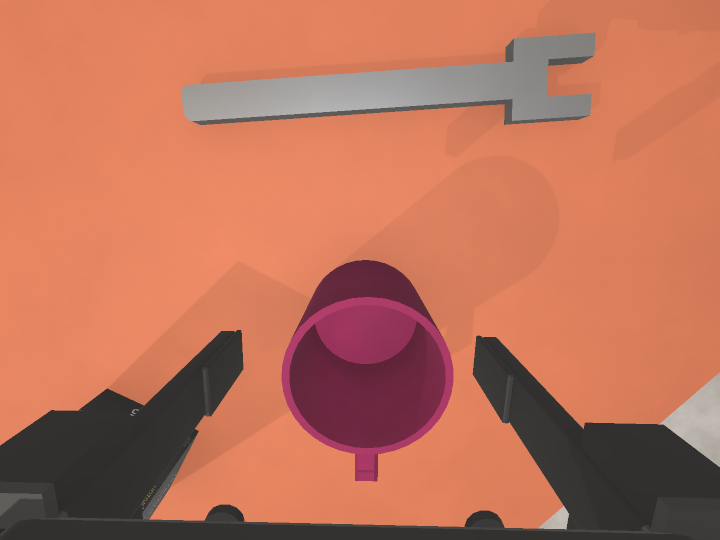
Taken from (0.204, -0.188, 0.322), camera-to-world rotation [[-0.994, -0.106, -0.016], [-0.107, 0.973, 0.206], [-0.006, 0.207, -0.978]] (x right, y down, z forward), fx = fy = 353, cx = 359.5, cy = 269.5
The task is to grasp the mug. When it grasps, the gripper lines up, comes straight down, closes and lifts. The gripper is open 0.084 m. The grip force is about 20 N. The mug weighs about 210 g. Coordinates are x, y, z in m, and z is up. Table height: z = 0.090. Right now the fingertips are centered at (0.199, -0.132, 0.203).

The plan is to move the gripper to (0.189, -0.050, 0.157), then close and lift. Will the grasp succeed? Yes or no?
Yes

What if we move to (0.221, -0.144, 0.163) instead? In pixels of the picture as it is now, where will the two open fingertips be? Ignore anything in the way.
(225, 284) and (405, 288)

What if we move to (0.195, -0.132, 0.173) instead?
(275, 322) and (463, 326)

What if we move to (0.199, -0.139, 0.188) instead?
(256, 318) and (465, 323)

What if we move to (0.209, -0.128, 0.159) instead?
(252, 317) and (425, 321)
